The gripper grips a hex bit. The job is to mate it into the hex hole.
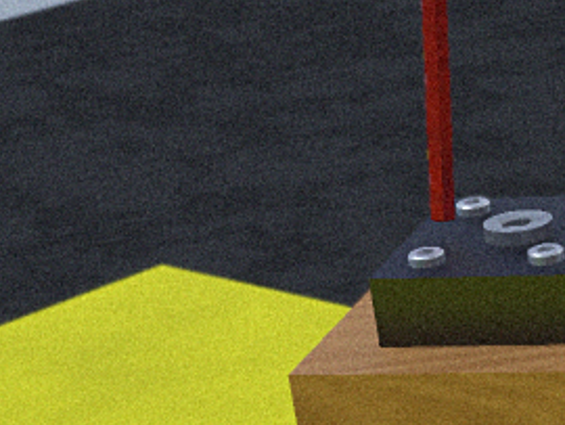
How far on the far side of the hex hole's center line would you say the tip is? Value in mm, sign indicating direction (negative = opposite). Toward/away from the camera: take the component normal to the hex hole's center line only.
+3

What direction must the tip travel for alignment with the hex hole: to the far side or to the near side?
Near side

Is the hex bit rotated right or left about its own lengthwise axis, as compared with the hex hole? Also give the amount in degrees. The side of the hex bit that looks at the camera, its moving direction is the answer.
Can't tell exactly from this view: probably between 36° left and 0°. A closer look or another angle would help.

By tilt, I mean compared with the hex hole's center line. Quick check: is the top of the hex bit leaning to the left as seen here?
No.
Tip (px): [443, 219]
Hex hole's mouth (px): [517, 220]
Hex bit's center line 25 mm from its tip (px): [434, 11]
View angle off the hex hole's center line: 73°

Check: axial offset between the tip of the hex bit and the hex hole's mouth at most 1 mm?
Yes
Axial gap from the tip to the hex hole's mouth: 0 mm
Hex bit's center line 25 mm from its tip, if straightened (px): [413, 15]
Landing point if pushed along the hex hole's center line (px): [443, 222]
